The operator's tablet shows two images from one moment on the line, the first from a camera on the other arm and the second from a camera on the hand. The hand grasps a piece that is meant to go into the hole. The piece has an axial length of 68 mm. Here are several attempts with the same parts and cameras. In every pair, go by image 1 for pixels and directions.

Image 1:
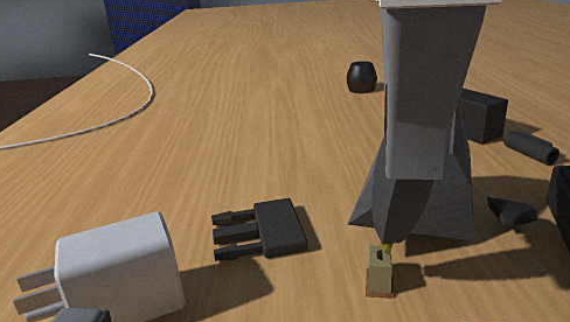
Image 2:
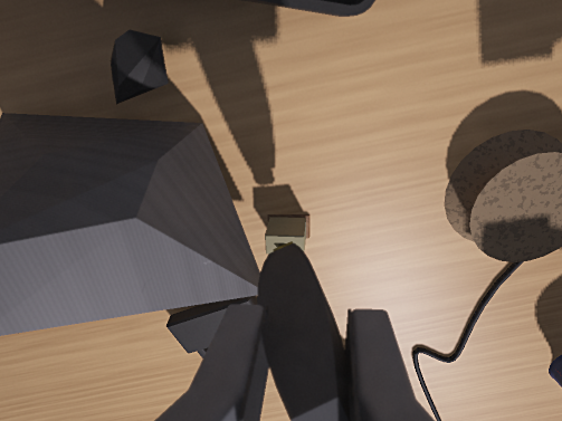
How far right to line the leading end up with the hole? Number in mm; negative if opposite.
-1.7
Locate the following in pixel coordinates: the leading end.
[384, 248]
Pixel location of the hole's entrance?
[379, 254]

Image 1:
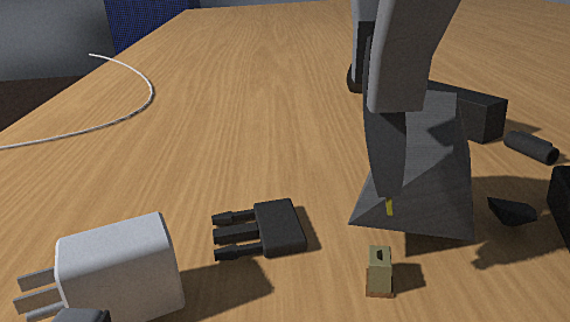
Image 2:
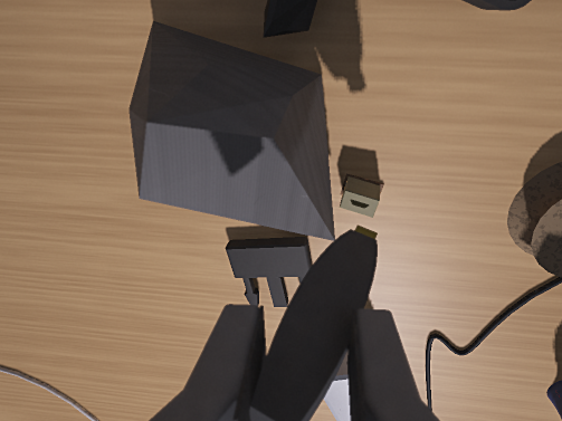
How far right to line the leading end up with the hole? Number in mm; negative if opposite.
-3.3
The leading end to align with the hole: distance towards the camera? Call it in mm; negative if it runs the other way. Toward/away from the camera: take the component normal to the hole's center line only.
-3.5
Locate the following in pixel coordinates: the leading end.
[389, 213]
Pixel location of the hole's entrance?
[379, 254]
